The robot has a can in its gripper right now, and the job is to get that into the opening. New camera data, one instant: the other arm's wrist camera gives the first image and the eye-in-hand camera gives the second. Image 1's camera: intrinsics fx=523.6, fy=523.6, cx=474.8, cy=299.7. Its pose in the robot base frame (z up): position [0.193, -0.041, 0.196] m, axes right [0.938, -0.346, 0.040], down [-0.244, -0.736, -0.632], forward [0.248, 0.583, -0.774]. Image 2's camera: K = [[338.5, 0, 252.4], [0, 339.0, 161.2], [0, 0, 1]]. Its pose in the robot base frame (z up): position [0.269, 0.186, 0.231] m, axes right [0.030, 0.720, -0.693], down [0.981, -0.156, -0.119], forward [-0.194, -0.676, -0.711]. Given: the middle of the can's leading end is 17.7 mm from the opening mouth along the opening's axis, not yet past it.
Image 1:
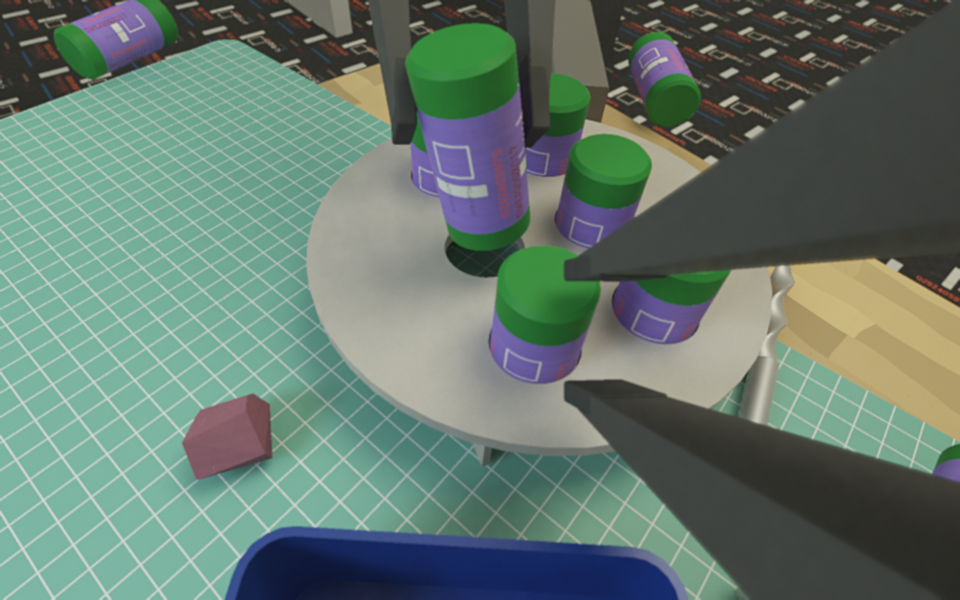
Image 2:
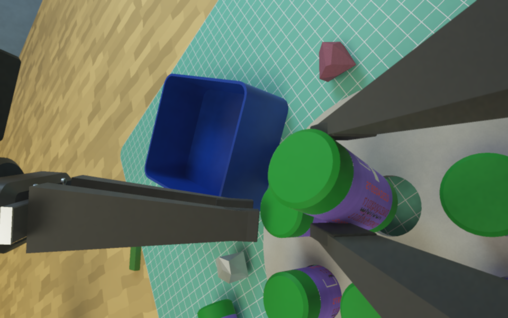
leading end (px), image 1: (489, 224)
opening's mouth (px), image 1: (484, 247)
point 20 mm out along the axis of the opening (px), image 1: (487, 212)
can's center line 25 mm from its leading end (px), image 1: (480, 173)
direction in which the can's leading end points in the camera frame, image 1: [0.15, 0.64, 0.75]
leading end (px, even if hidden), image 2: (367, 203)
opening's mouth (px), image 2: (389, 205)
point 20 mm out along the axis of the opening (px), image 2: (374, 204)
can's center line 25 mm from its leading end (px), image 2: (348, 192)
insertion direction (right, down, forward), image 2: [0.69, 0.12, 0.71]
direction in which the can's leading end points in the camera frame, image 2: [0.63, 0.30, 0.72]
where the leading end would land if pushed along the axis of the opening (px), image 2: (381, 204)
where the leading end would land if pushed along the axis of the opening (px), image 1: (486, 255)

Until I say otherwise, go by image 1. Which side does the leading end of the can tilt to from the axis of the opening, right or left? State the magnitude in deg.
11° right

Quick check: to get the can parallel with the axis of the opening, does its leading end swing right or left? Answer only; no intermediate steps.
left

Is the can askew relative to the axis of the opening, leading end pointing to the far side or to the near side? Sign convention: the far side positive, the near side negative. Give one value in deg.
0

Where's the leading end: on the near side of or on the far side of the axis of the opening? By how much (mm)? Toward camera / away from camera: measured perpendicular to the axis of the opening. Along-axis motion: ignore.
5 mm to the near side

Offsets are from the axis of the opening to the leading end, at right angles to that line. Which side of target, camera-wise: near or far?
Near.
